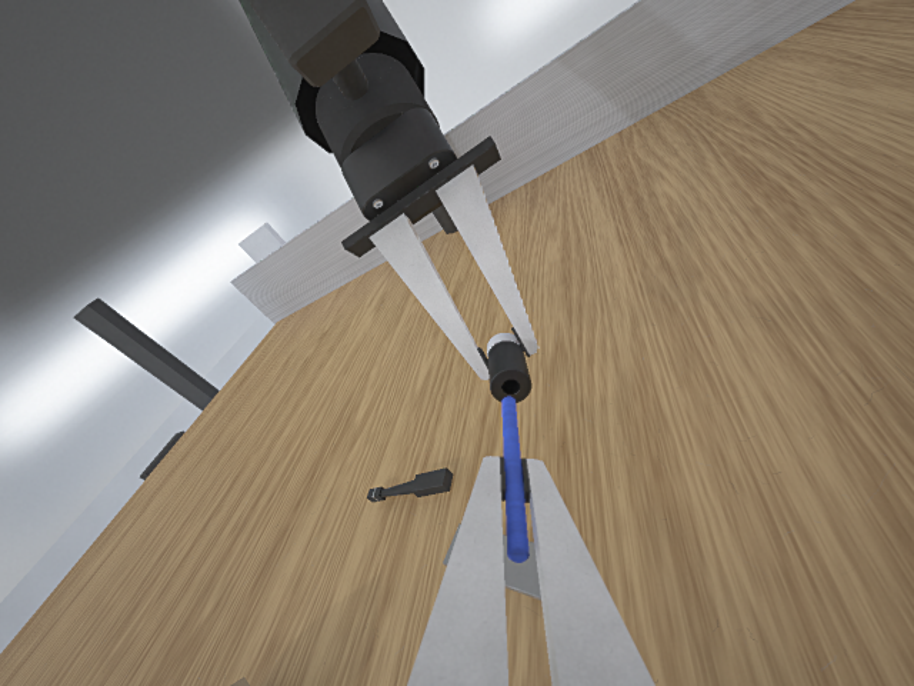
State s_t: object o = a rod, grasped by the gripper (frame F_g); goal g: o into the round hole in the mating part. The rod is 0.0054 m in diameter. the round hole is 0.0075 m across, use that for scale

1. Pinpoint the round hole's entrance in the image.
x=510, y=387
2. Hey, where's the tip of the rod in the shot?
x=508, y=401
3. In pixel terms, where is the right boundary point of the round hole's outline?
x=519, y=385
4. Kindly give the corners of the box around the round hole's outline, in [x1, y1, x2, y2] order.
[501, 379, 520, 394]
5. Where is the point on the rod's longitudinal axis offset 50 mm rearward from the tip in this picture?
x=515, y=503
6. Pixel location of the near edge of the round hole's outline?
x=509, y=379
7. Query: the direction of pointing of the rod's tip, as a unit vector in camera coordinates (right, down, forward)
[0.06, -0.44, 0.89]
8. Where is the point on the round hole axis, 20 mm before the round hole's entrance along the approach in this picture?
x=515, y=416
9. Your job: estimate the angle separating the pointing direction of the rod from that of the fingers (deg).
6°
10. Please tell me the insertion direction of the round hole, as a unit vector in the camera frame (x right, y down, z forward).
[0.01, -0.45, 0.90]
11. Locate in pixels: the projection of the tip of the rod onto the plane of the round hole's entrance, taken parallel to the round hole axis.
x=506, y=389
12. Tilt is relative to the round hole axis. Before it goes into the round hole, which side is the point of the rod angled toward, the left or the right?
It's angled toward the right.
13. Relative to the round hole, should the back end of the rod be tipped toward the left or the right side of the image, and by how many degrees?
Toward the right side, 3 degrees
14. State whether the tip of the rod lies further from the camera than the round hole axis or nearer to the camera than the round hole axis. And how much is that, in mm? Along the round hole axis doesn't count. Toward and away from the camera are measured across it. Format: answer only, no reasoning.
further, 0.6 mm
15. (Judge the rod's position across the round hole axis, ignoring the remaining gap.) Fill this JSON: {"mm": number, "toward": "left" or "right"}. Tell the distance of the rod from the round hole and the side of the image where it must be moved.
{"mm": 1.8, "toward": "right"}
